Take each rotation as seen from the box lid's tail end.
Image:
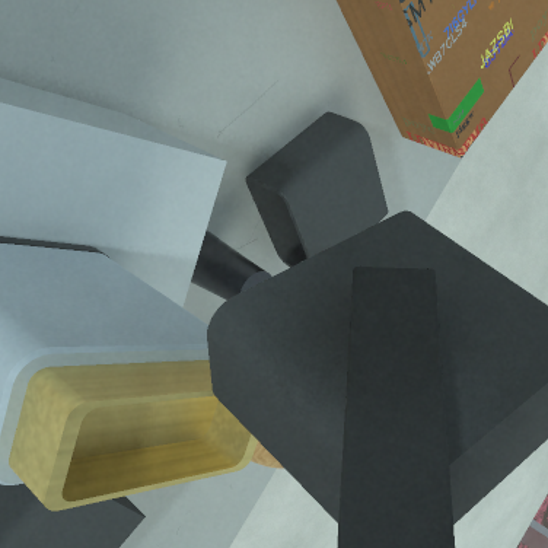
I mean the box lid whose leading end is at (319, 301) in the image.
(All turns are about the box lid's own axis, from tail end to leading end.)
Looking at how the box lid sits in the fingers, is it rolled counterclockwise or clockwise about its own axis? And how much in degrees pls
Clockwise, 2 deg
